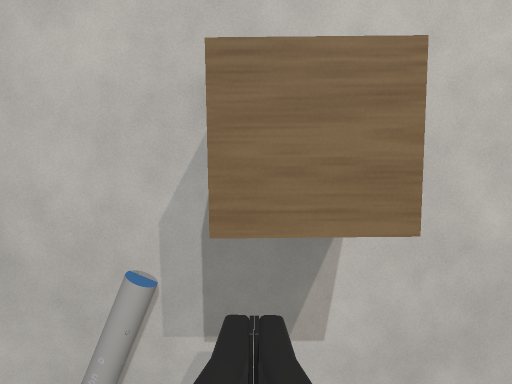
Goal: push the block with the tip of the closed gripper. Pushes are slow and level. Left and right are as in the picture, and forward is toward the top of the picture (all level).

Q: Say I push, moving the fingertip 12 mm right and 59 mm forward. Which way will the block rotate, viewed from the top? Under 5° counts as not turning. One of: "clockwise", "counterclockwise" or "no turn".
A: no turn

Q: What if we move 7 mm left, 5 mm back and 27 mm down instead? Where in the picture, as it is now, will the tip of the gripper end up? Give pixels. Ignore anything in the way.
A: (240, 319)

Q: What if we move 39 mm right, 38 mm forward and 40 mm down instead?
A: (333, 224)
